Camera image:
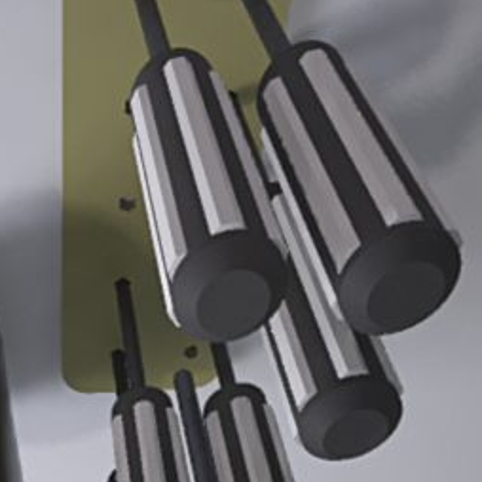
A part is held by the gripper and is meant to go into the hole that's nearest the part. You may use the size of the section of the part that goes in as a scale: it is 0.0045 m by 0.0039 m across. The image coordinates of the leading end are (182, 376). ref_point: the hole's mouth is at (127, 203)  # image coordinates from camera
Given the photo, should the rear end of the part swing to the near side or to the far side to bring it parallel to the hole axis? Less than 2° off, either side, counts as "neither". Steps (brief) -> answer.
If it were straight, the part would be seen about 38° from end-on
It's seen about 39° from end-on
Its rear end leans 39 - 38 = 1° to the far side, so its leading end points to the near side
So: neither

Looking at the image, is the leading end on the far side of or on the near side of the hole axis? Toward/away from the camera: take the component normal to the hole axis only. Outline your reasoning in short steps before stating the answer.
Leading end at (182, 376), hole at (127, 203)
Gap along the axis ≈ 77.4 mm
Pushed straight in, it lands at (146, 204)
Its miss has a component of 6.3 px to the far side
Scale that way ≈ 3.54 px/mm
Offset = 6.3 / 3.54 = 1.8 mm
So: Far side

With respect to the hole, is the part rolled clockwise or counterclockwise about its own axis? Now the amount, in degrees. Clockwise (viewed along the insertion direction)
Can't tell exactly from this view: probably between 11° clockwise and 18° counterclockwise. I'd look again from closer, or from another side.
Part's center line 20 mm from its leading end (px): (195, 436)
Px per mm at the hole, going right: 3.7
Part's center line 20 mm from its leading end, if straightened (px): (194, 435)
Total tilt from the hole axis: 1°
